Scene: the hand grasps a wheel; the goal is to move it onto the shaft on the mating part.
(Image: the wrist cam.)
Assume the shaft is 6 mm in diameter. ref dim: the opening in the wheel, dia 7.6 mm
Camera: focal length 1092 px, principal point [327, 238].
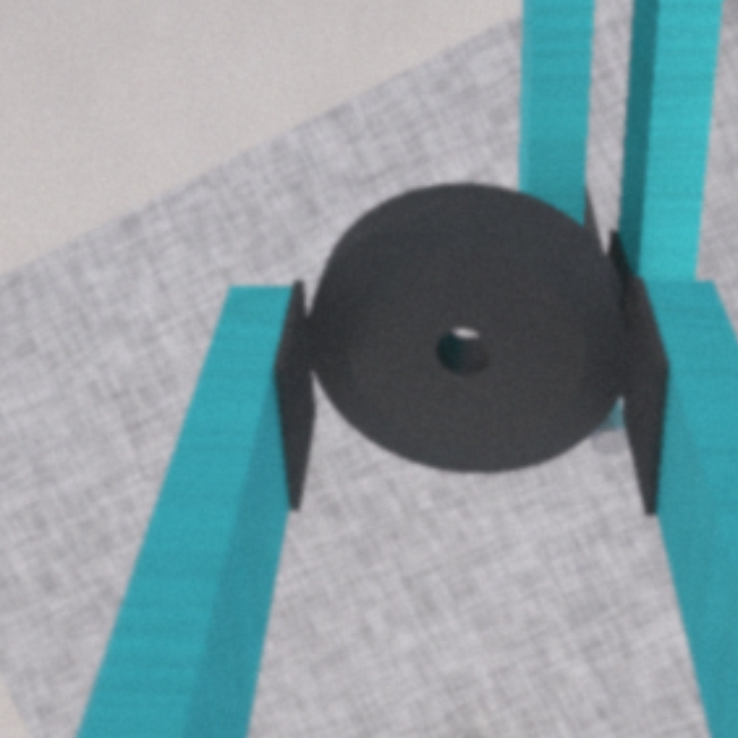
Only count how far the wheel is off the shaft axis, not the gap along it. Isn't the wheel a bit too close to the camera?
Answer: Yes

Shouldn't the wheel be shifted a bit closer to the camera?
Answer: No

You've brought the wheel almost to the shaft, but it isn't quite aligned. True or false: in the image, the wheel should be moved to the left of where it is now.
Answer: False

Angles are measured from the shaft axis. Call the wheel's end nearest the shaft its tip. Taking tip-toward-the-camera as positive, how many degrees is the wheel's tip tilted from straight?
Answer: 2 degrees

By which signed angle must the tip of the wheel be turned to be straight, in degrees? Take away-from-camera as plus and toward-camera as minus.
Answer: +2°

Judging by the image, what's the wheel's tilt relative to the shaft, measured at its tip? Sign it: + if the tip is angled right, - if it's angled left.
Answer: 6°

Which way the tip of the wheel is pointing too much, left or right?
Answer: It points too much to the right.
